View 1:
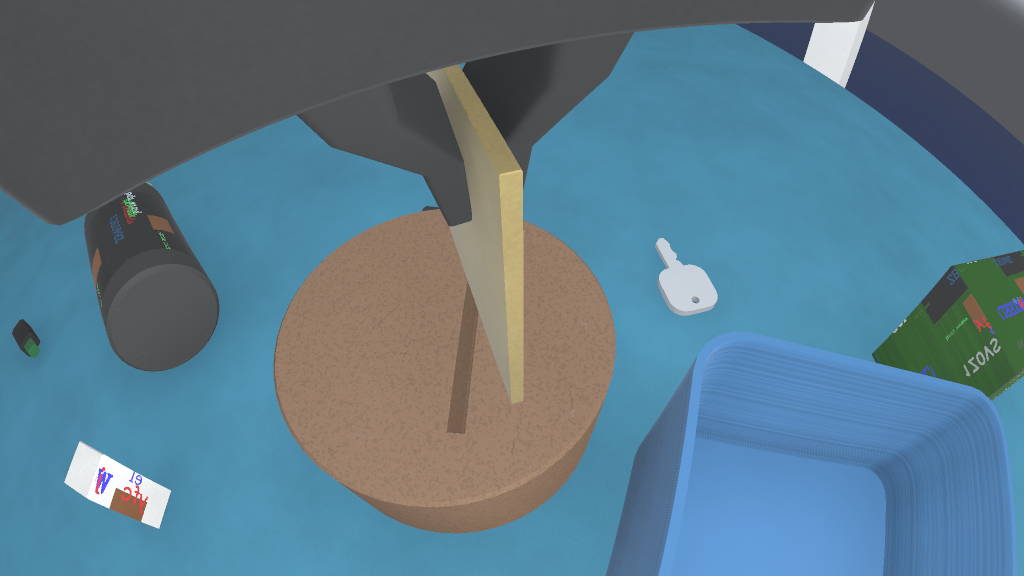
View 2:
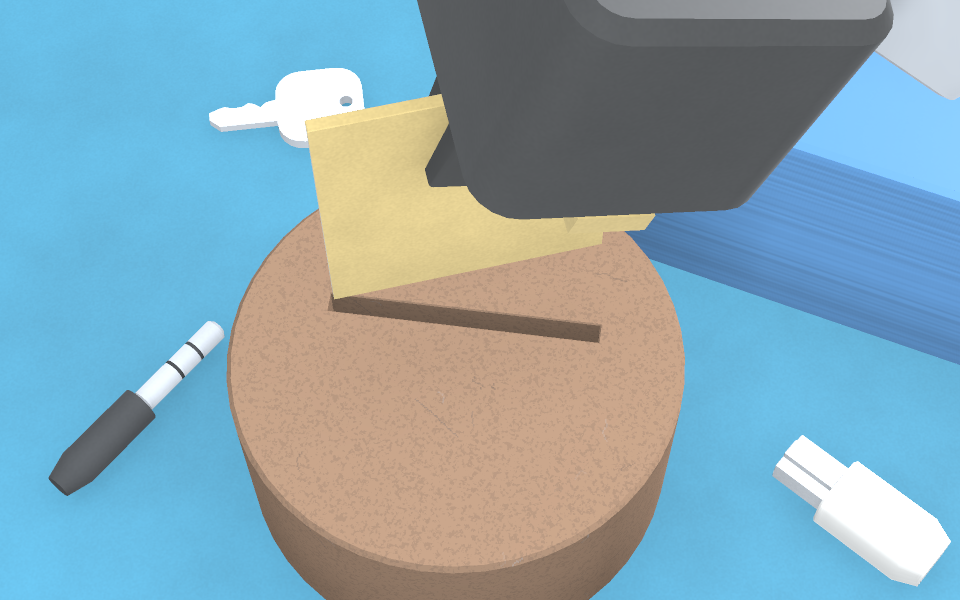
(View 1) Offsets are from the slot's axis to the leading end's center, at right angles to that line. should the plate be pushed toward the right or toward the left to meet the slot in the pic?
toward the left
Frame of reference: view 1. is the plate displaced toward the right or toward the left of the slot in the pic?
toward the right
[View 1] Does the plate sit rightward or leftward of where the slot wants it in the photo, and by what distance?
Rightward, 4.8 mm
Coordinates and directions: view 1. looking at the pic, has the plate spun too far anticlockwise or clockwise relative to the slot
anticlockwise
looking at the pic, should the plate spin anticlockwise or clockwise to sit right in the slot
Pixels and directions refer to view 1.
clockwise
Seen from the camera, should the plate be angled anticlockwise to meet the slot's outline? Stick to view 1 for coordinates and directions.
No
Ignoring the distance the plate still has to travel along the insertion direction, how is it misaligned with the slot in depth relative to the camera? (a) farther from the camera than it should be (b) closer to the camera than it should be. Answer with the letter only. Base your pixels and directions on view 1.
b
